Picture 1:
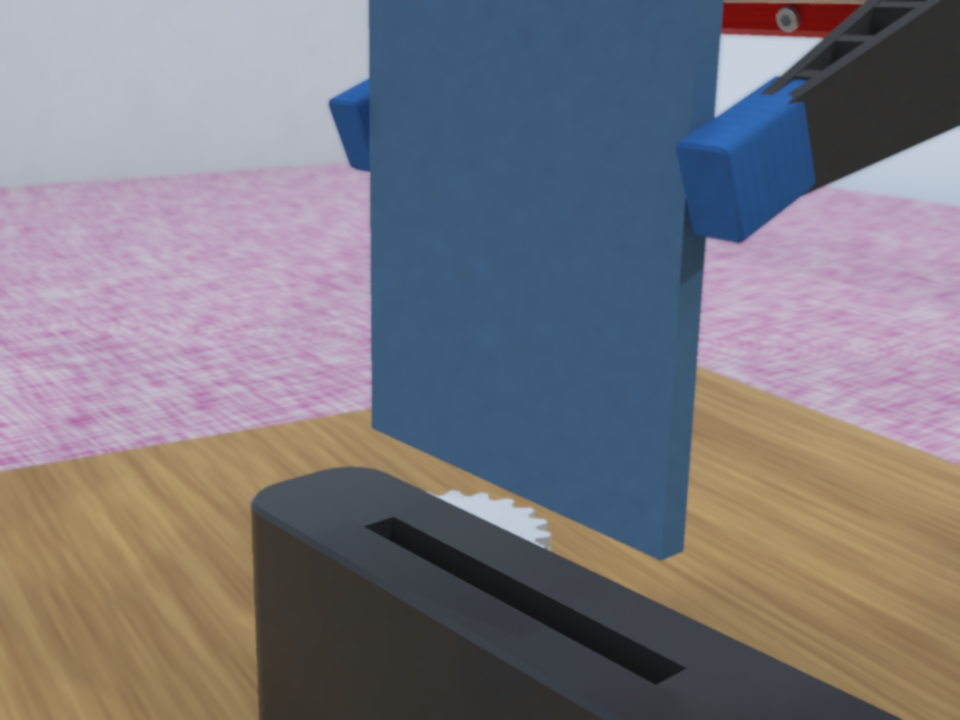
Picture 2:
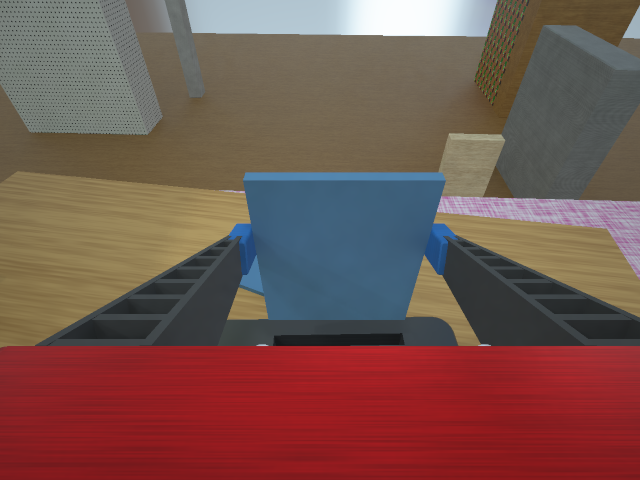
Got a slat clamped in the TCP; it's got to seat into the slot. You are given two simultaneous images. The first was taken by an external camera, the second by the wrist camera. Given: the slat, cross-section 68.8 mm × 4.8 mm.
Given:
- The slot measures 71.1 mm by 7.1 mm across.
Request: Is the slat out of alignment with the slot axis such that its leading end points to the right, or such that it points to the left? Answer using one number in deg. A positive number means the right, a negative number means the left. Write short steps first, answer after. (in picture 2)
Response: Leading end at [336, 316]
50 mm back along its center line: [340, 246]
If it were straight, that would be at [340, 246]
The difference has a component of 0.0 px to the left
At about 2.44 px/mm, that's 0.0 / 2.44 = 0.0 mm
Its top leans asin(0.0 / 50) = 0° that way
=> 0
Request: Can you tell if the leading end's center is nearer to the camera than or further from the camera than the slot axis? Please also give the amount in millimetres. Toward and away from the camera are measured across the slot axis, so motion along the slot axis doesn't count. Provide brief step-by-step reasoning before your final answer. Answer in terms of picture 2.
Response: Picture 2: leading end at [336, 316], slot at [338, 340]
Picture 1: leading end at [508, 483], slot at [506, 589]
Let g be the gap along the axis, d the offset away from picture 2's camera, and s the offset to the right in picture 2
s ≈ -1.9 mm
In picture 2 it looks 11.6 mm out along the axis: 0.51 g + 0.86 d + 0.01 s = 11.6
In picture 1 it looks 16.7 mm out along the axis: 0.89 g - 0.28 d + 0.36 s = 16.7
Solving: g = 20.0 mm, d = 1.6 mm
=> 1.6 mm further
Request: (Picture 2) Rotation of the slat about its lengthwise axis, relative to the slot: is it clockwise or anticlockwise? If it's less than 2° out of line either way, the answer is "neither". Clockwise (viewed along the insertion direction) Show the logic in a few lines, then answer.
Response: Across its leading end, its midline runs from [269, 316] to [403, 316]
Matched to the slot, that would run from [268, 317] to [403, 315]
So it's rolled about 1° clockwise
=> neither
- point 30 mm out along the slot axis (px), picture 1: [511, 420]
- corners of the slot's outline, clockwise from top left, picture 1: [363, 526], [393, 516], [687, 668], [655, 685]
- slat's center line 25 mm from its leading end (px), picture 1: [512, 333]
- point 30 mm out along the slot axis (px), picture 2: [340, 307]
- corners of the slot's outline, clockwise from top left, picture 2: [273, 335], [402, 333], [404, 344], [272, 347]
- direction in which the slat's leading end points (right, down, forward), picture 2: [0.00, 0.72, 0.70]
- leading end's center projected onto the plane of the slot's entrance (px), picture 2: [335, 337]
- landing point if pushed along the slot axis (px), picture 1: [505, 596]
